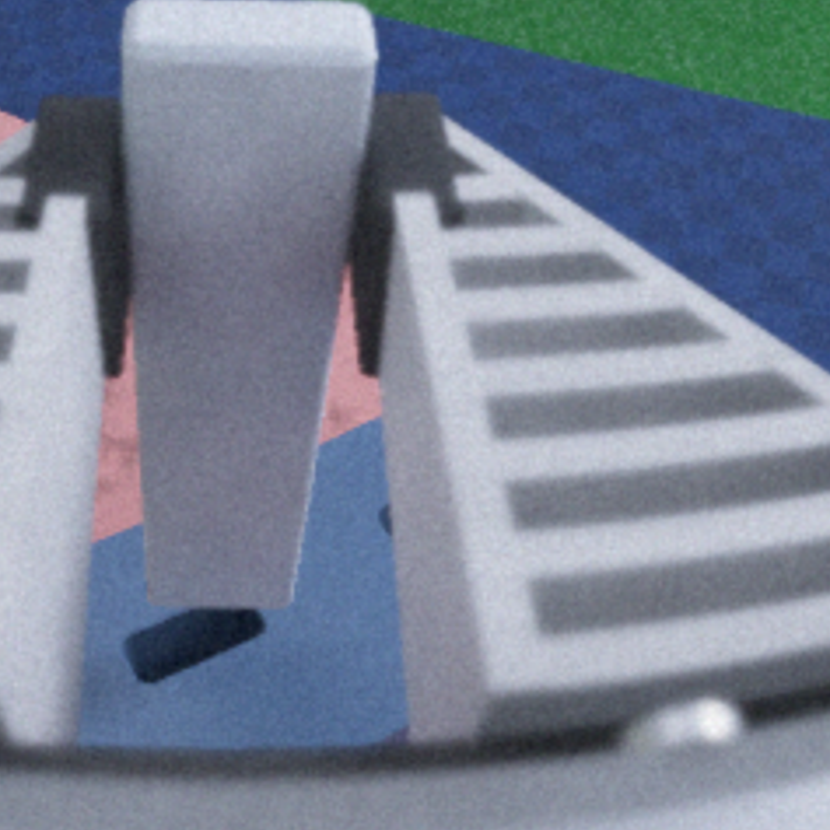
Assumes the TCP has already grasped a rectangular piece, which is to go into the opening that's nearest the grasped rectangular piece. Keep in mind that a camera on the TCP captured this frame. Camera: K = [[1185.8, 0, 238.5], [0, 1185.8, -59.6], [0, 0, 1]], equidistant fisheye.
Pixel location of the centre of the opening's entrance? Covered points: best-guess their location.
(192, 635)
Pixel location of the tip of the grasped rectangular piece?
(219, 586)
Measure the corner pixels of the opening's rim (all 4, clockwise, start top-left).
(115, 639), (240, 585), (269, 629), (142, 686)
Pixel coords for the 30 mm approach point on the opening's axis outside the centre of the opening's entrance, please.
(176, 519)
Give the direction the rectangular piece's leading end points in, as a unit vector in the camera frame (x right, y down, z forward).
[-0.04, 0.84, 0.55]
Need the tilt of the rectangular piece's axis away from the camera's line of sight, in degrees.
26 degrees
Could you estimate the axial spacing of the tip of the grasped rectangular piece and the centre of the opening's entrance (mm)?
15.1 mm
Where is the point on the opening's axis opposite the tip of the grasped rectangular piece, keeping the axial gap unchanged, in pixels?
(184, 581)
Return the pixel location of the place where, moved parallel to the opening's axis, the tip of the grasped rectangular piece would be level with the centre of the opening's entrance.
(225, 639)
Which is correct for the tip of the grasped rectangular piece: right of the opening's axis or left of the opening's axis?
right
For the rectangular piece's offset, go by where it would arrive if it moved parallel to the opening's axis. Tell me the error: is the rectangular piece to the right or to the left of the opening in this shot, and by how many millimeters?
To the right, 4.2 millimeters
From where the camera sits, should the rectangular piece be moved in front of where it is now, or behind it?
behind
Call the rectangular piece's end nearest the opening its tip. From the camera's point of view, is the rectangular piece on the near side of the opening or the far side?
The near side.
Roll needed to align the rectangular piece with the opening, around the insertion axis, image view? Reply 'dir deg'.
ccw 28
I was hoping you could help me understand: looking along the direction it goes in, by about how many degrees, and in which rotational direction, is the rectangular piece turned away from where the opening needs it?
28° clockwise
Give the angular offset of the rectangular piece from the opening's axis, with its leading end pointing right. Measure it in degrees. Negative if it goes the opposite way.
-3
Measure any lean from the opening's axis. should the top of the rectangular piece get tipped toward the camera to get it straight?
no
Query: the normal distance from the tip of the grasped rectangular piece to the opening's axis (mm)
4.4 mm
